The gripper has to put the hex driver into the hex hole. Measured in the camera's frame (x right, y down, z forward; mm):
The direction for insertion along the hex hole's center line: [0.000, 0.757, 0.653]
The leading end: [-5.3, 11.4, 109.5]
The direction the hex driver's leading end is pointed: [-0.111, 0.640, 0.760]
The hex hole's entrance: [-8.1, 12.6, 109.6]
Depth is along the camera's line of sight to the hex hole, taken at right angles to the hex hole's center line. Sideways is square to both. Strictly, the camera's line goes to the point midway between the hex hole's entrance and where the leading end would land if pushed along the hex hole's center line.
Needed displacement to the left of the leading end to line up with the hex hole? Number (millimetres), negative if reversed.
3
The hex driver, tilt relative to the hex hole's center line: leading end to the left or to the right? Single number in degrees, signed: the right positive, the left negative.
-5.6
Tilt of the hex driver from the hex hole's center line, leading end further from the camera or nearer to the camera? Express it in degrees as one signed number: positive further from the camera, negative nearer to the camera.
9.6
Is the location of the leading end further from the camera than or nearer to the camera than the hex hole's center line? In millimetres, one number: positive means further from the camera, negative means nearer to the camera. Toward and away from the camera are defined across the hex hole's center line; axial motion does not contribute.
1
